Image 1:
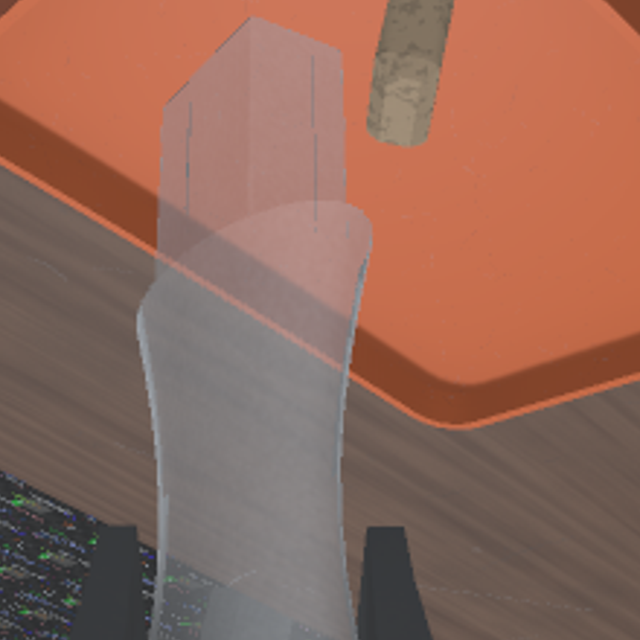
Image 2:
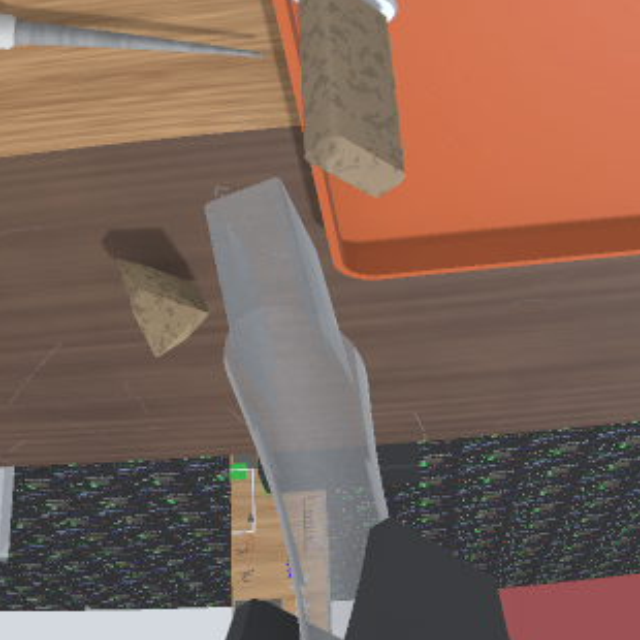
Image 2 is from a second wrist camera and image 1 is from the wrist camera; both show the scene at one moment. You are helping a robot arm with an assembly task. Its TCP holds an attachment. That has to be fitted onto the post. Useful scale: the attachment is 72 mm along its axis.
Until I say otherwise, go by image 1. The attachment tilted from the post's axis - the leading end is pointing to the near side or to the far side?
near side
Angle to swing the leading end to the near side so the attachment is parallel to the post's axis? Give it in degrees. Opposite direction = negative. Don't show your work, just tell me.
-2
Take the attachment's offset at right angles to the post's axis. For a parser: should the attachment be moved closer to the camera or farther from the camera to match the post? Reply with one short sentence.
It should be moved farther from the camera.
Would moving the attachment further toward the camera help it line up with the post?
No
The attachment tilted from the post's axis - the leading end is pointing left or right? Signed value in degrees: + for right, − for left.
-12
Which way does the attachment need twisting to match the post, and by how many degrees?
Counterclockwise, 31°
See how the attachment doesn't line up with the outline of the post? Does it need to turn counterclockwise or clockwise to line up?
counterclockwise
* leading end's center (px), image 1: (249, 79)
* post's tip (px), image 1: (399, 112)
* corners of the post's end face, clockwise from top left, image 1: (387, 75), (420, 81), (409, 147), (378, 141)
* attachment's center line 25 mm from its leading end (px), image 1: (247, 285)
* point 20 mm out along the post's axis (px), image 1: (366, 264)
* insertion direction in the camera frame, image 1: [0.21, -0.92, 0.33]
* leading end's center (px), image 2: (262, 228)
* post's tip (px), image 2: (356, 176)
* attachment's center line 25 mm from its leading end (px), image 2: (299, 377)
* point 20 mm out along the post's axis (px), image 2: (366, 307)
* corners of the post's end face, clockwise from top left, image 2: (317, 166), (335, 154), (394, 187), (376, 198)
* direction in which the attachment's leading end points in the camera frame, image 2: [-0.22, -0.80, 0.56]
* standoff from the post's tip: 1.7 mm
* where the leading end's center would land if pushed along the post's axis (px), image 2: (262, 218)
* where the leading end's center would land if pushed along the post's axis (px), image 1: (253, 67)
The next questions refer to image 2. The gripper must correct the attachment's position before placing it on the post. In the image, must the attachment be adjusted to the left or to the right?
To the right
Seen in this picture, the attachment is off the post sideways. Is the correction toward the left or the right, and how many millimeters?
Toward the right, 13.2 mm
